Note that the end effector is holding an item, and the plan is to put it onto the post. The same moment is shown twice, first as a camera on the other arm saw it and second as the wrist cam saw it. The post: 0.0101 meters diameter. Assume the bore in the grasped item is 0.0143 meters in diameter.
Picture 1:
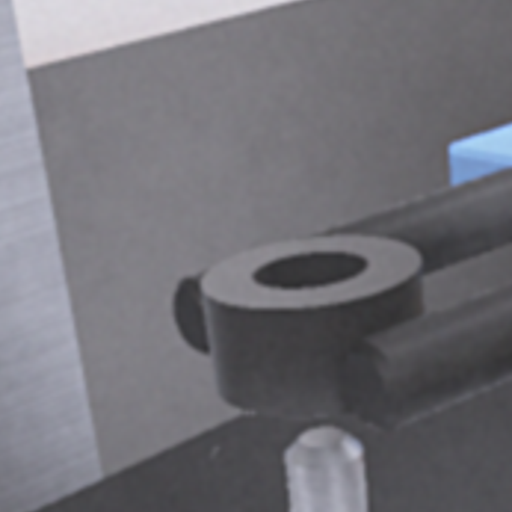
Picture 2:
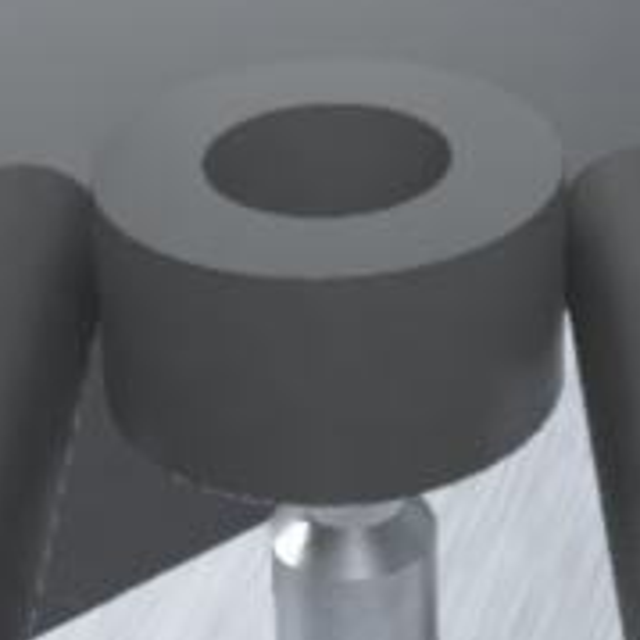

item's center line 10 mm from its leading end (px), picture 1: [313, 299]
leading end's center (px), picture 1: [320, 375]

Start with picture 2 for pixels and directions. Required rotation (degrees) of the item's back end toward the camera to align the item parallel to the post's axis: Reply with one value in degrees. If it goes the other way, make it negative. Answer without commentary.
0
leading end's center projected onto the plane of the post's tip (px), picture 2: [339, 499]
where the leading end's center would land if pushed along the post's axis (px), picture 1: [326, 438]
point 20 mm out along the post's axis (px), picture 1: [307, 288]
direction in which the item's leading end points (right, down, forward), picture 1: [0.12, 0.86, 0.50]

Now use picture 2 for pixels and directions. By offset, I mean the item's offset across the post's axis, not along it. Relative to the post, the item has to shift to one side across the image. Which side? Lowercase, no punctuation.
right
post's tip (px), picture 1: [322, 437]
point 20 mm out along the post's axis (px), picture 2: [341, 195]
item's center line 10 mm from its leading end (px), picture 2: [329, 217]
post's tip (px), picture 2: [352, 497]
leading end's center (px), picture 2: [335, 371]
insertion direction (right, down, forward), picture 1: [0.12, 0.86, 0.50]

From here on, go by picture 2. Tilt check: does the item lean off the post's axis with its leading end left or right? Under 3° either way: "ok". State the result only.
ok
